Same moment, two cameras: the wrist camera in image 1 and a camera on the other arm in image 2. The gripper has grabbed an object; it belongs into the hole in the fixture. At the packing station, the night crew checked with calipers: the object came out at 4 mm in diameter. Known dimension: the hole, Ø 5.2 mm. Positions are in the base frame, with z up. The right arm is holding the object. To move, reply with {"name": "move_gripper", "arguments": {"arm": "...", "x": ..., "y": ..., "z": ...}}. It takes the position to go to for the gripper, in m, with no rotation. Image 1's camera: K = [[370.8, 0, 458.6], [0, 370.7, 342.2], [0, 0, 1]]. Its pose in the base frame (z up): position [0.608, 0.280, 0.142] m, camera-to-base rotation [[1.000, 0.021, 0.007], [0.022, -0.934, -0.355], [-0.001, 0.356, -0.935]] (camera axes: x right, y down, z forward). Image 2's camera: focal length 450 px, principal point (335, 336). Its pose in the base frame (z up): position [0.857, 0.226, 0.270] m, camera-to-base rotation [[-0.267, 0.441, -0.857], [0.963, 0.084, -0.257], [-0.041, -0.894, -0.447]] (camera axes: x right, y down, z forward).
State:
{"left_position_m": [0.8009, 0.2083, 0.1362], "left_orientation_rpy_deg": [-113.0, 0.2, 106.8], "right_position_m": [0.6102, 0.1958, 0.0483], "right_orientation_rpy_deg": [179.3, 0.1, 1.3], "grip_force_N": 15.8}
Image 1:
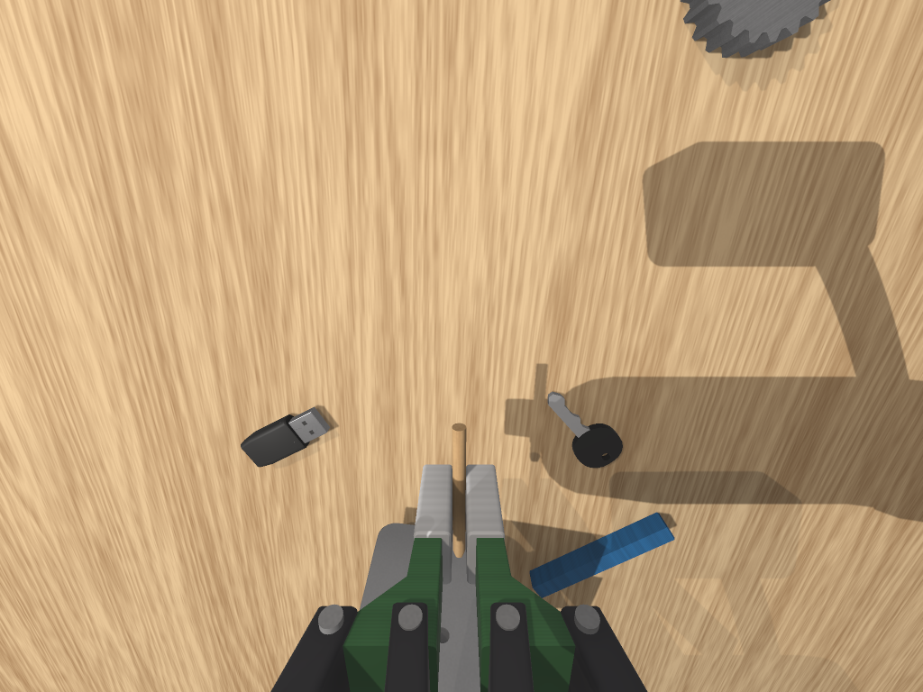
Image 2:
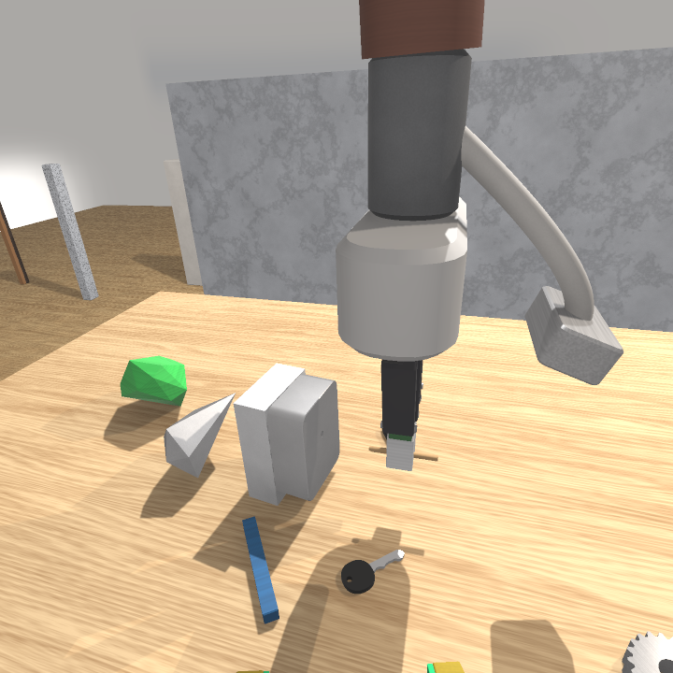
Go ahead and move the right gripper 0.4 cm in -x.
{"name": "move_gripper", "arguments": {"arm": "right", "x": 0.6062, "y": 0.1958, "z": 0.0483}}
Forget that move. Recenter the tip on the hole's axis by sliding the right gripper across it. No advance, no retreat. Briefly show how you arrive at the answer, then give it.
Now at [0.6102, 0.1958, 0.0483]
Move by [0.0001, 0.0000, 0.0023]
x: 0.6102 + 0.0001 = 0.6103
y: 0.1958 + 0.0000 = 0.1958
z: 0.0483 + 0.0023 = 0.0506
Answer: {"name": "move_gripper", "arguments": {"arm": "right", "x": 0.6103, "y": 0.1958, "z": 0.0506}}
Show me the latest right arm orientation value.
[179.3, 0.1, 1.3]
